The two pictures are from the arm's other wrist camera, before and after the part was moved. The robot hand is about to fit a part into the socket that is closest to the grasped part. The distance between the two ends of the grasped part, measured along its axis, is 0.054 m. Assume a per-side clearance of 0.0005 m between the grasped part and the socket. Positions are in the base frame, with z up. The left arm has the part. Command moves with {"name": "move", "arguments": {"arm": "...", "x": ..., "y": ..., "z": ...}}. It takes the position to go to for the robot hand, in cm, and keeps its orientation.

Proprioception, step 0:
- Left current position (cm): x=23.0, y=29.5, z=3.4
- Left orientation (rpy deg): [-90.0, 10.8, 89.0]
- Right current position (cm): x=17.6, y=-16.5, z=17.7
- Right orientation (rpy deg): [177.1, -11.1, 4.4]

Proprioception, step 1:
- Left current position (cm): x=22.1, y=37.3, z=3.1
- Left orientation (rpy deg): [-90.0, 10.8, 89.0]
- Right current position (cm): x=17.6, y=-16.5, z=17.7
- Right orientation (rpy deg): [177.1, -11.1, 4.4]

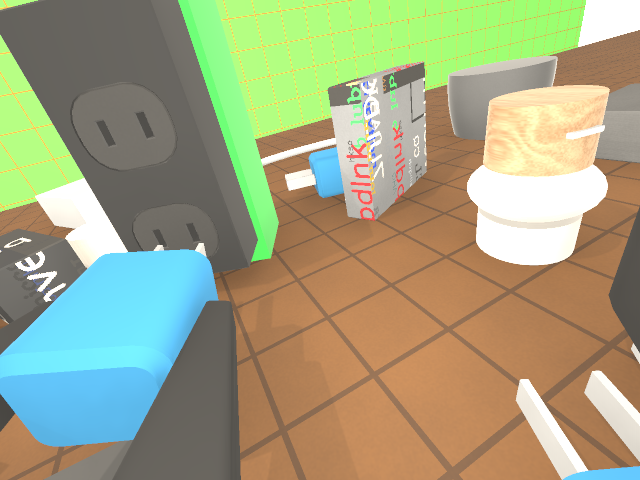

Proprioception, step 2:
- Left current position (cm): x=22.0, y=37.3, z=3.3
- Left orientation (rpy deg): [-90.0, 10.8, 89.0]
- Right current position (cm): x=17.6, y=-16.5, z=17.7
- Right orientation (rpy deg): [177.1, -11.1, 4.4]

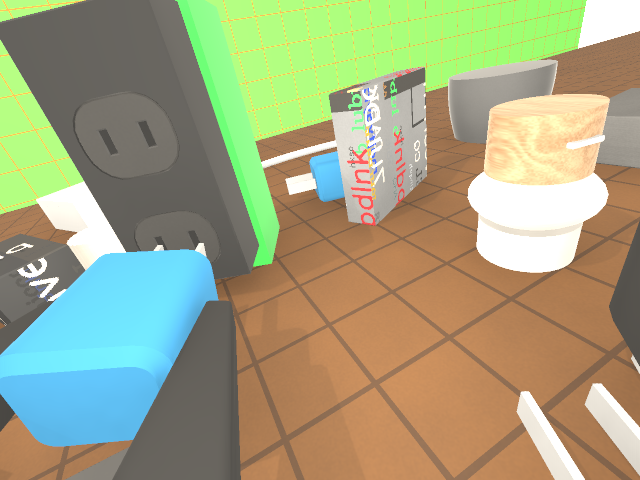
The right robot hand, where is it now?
x=17.6, y=-16.5, z=17.7
